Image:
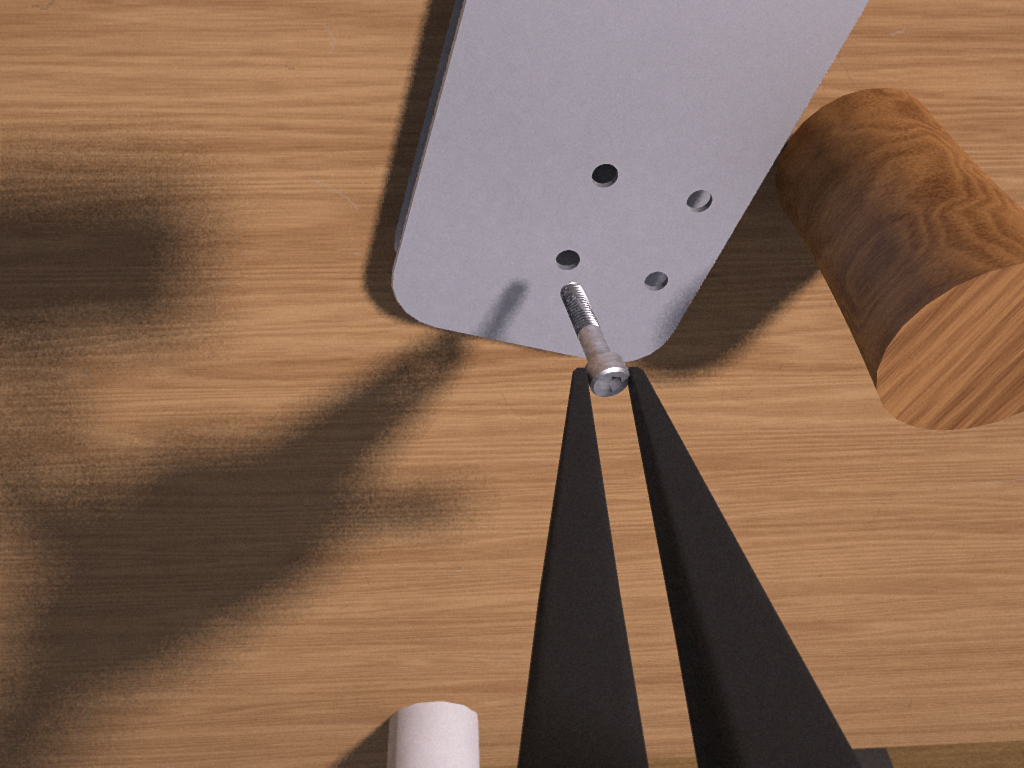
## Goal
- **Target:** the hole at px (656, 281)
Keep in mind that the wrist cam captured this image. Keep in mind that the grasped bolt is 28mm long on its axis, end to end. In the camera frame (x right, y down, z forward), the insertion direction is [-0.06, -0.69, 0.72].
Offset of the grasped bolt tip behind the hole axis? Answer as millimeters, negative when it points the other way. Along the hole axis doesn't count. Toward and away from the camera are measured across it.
-18.7

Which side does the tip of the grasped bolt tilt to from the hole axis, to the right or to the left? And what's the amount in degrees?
Left, 9 deg

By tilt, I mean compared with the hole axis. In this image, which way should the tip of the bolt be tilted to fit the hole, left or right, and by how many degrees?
Right, 9 degrees

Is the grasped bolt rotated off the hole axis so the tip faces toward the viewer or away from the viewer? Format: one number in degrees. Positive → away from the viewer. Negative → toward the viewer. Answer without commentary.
-5

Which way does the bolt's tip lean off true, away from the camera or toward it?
Toward
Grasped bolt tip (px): [571, 290]
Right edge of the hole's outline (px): [667, 278]
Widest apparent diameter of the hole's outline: 24 px
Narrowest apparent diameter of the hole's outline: 18 px
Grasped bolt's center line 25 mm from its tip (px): [607, 374]
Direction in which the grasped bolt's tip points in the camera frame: [-0.22, -0.71, 0.67]
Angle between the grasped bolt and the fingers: 16 deg
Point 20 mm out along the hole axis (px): [672, 336]

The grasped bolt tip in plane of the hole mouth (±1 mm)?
No
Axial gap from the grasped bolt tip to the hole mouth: 19.2 mm
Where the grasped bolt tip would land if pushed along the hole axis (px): [561, 238]
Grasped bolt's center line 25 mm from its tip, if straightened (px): [585, 372]
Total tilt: 10 deg
